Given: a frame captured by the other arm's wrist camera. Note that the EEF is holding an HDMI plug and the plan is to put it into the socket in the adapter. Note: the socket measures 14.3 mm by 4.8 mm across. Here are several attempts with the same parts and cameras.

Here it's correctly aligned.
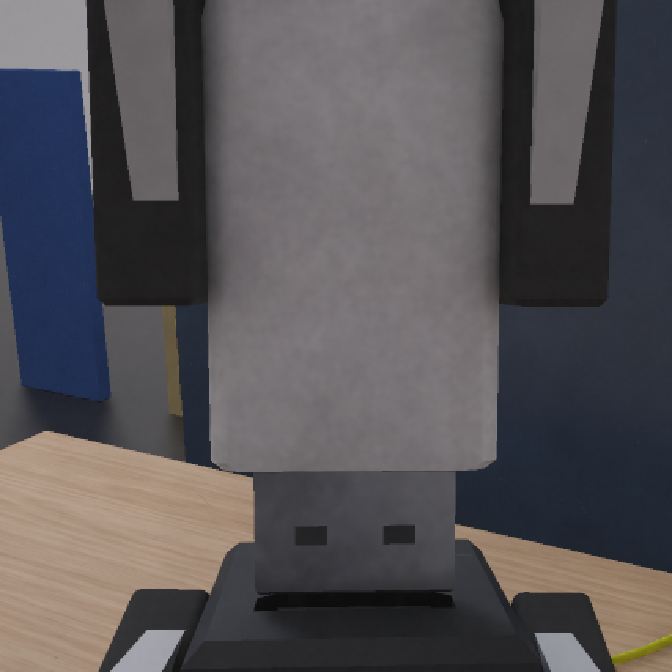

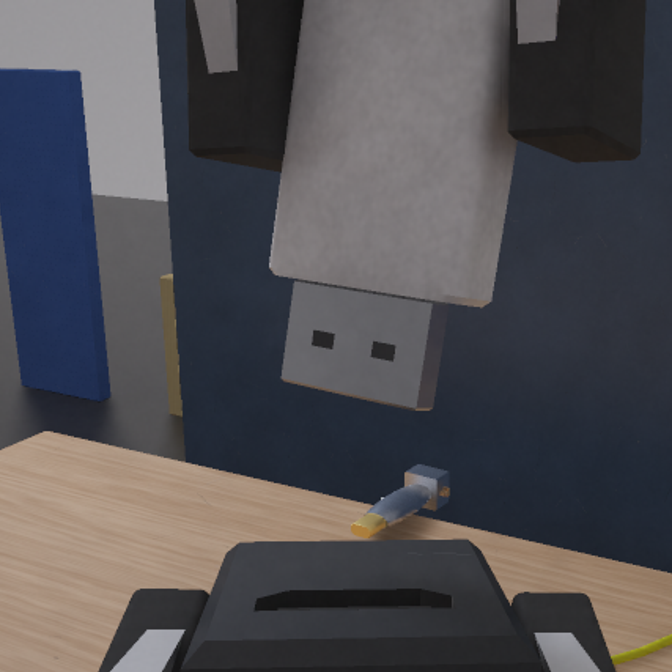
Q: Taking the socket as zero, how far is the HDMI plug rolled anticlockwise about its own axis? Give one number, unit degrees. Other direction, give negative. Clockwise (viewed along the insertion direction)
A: -36
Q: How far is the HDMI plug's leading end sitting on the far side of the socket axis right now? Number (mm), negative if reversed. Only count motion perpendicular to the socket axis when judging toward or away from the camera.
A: 16

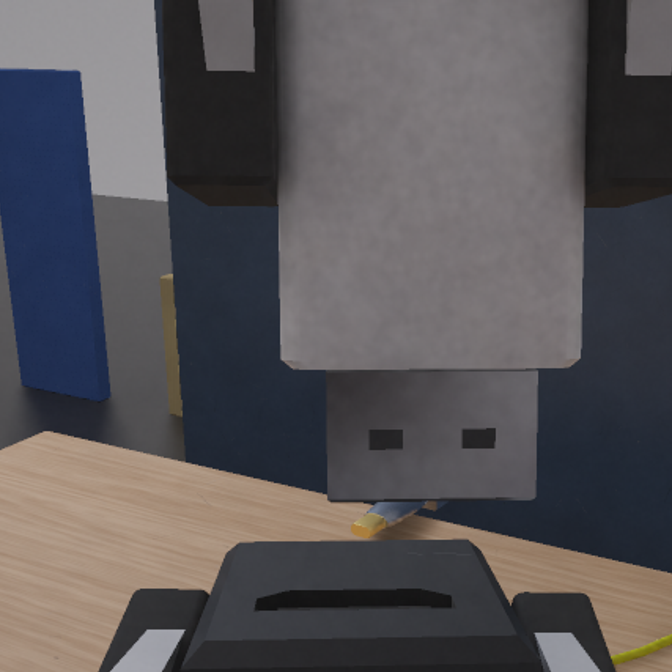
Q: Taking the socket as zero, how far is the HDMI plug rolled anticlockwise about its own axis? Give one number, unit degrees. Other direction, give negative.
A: 0
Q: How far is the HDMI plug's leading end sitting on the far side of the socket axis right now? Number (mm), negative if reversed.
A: -3
